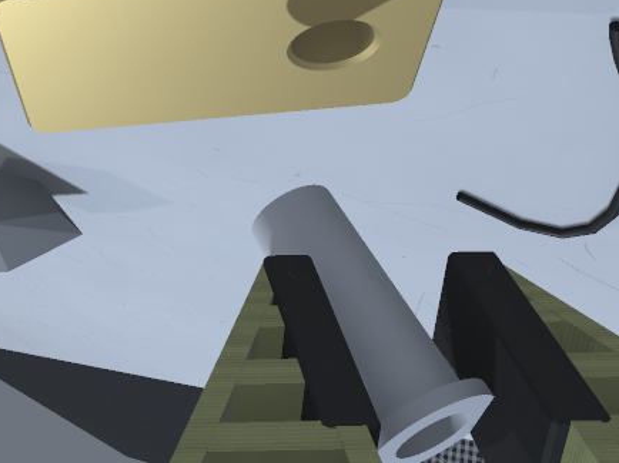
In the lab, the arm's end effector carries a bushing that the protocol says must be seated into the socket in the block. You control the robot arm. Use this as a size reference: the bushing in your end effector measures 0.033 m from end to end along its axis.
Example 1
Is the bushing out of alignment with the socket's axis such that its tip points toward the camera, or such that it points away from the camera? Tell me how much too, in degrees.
Away, 5°
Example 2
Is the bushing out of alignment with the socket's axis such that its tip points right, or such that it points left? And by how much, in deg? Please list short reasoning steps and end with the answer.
Tip at (291, 213)
30 mm back along its center line: (417, 412)
If it were straight, that would be at (339, 440)
The difference has a component of 83.1 px right
At about 8.11 px/mm, that's 83.1 / 8.11 = 10.2 mm
Its back end leans asin(10.2 / 30) = 20° that way, so its tip points left
Answer: Left, 20°
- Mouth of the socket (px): (333, 46)
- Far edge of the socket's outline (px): (337, 66)
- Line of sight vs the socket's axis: 60°
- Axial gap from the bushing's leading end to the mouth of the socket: 27.4 mm
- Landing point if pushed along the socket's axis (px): (258, 59)
